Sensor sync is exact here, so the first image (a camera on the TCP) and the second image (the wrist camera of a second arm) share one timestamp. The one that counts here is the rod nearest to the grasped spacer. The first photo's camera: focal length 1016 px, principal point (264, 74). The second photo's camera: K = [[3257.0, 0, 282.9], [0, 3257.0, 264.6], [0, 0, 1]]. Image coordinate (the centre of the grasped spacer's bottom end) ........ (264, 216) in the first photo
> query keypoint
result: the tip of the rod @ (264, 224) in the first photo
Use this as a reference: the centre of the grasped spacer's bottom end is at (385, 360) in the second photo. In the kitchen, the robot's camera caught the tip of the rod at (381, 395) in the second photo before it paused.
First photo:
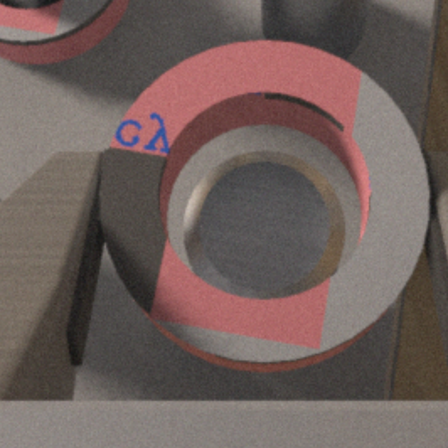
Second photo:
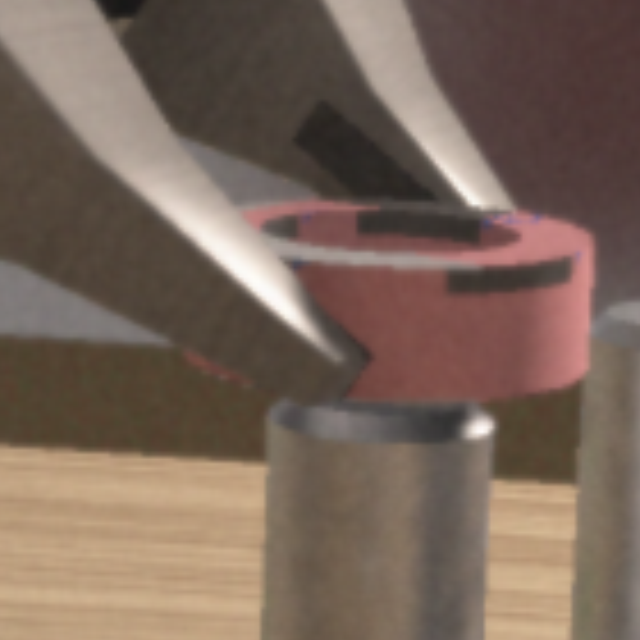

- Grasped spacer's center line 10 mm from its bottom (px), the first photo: (264, 194)
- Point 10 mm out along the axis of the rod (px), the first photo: (264, 203)
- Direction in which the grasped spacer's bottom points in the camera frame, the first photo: [0.00, 0.36, 0.93]
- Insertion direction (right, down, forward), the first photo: [0.00, 0.36, 0.93]
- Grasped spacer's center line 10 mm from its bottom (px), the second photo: (389, 246)
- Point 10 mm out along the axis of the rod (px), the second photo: (386, 281)
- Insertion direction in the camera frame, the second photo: [-0.03, 0.98, 0.18]
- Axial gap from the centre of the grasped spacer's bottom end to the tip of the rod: 3.1 mm
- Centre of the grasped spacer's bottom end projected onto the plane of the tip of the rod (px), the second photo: (383, 396)
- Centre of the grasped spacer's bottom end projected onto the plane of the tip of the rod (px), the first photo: (264, 223)
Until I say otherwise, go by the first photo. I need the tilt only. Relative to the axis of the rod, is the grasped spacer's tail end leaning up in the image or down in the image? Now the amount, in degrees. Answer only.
0 degrees
